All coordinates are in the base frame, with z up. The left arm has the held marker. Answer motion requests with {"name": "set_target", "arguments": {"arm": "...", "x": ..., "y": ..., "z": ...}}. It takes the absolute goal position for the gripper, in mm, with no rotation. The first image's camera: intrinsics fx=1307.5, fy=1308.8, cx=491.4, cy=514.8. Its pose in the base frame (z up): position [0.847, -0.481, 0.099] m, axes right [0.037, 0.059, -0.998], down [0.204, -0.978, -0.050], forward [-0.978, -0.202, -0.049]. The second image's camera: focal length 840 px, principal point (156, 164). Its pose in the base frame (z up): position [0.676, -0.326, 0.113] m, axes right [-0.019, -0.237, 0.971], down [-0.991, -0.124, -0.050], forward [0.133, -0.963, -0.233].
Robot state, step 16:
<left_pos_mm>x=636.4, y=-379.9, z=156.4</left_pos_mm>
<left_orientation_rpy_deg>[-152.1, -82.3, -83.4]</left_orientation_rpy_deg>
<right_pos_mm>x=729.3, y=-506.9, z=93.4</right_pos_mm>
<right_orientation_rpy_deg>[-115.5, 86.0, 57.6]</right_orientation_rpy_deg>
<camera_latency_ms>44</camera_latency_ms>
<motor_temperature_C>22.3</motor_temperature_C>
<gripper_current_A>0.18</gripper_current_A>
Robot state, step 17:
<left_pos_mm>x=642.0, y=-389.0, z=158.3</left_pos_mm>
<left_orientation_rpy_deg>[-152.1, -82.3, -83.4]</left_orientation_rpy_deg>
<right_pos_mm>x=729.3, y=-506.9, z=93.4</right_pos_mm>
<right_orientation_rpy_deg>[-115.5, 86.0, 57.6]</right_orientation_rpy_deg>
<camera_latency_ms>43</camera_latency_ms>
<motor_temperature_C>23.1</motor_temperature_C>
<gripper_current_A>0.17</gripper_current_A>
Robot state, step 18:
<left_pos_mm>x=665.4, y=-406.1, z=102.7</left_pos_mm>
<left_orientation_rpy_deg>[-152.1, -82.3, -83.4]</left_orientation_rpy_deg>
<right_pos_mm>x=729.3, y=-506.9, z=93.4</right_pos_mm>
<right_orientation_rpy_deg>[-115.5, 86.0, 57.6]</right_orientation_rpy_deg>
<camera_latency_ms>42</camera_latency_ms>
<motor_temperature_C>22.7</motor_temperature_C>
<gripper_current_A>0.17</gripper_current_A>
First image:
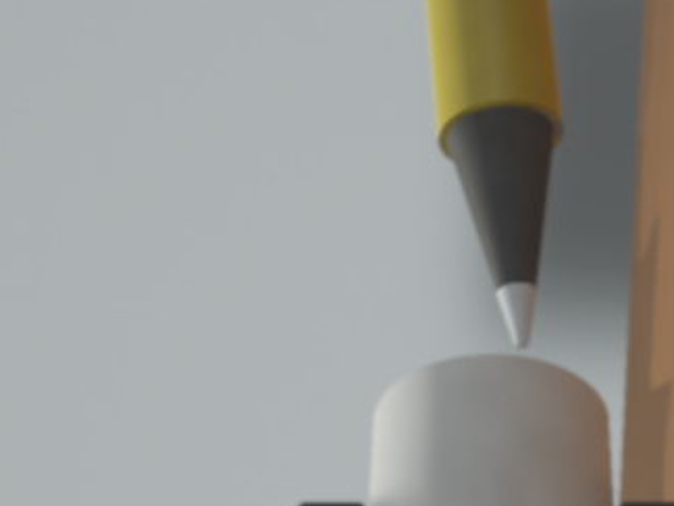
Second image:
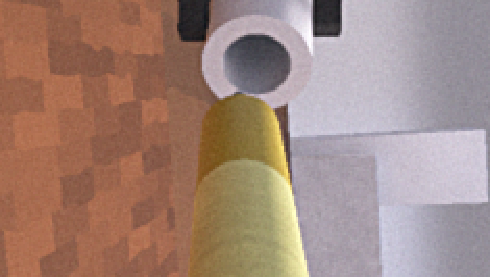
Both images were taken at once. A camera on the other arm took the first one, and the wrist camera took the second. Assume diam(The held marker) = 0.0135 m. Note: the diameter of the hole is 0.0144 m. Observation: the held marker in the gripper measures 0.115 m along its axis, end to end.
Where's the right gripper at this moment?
x=729.3, y=-506.9, z=93.4
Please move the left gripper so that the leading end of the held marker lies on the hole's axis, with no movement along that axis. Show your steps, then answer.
Now at x=665.4, y=-406.1, z=102.7
Move by x=0.3, y=0.2, z=3.2
x: 665.4 + 0.3 = 665.7
y: -406.1 + 0.2 = -405.9
z: 102.7 + 3.2 = 105.9
Final answer: {"name": "set_target", "arguments": {"arm": "left", "x": 665.7, "y": -405.9, "z": 105.9}}
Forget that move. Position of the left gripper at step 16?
x=636.4, y=-379.9, z=156.4
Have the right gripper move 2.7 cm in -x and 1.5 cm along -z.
{"name": "set_target", "arguments": {"arm": "right", "x": 702.3, "y": -506.9, "z": 78.4}}
